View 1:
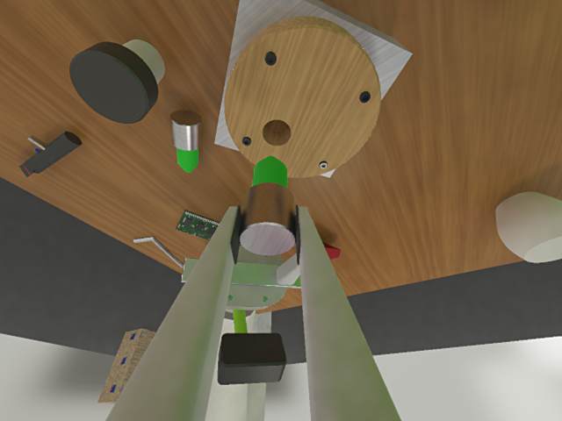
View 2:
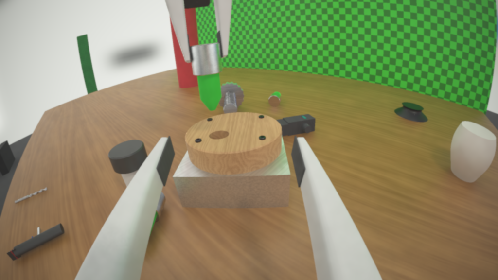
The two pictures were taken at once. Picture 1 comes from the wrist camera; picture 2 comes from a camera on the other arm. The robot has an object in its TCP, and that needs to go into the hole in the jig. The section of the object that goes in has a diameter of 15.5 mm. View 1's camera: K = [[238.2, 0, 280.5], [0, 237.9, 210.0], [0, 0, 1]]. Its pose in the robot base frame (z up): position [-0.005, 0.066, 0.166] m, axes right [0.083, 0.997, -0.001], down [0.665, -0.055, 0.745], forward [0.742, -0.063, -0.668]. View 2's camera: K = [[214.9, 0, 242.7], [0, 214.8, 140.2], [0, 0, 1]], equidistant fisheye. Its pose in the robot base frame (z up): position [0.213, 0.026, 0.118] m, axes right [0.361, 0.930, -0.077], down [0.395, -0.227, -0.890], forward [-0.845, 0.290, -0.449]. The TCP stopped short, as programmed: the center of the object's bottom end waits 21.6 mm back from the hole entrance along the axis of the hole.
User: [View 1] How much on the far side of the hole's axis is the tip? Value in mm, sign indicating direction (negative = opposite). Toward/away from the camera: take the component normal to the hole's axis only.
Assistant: 1.7

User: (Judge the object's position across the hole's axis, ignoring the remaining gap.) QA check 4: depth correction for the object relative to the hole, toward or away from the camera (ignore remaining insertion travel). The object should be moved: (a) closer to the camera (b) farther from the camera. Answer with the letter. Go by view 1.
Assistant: a

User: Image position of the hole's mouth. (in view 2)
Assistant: [219, 134]

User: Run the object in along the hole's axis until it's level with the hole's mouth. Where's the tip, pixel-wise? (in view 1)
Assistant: [272, 136]

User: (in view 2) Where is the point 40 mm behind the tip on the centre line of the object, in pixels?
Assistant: [205, 55]

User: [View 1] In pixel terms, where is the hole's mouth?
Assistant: [276, 133]

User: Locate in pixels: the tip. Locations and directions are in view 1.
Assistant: [271, 159]

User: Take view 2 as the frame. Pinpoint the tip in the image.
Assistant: [212, 109]

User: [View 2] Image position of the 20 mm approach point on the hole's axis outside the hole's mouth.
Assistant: [215, 110]

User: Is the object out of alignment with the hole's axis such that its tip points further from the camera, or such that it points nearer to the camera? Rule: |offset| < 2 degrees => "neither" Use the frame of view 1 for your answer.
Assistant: neither

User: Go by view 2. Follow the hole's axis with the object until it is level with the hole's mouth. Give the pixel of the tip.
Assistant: [216, 136]

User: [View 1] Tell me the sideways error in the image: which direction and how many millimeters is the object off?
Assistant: Left, 2.4 mm

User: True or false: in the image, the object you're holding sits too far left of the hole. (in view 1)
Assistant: True

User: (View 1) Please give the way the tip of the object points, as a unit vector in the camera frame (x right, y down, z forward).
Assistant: [0.00, -0.75, 0.66]

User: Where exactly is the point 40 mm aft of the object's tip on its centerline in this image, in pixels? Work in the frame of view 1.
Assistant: [268, 224]

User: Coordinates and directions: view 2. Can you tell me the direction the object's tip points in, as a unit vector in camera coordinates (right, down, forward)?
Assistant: [0.07, 0.88, 0.46]
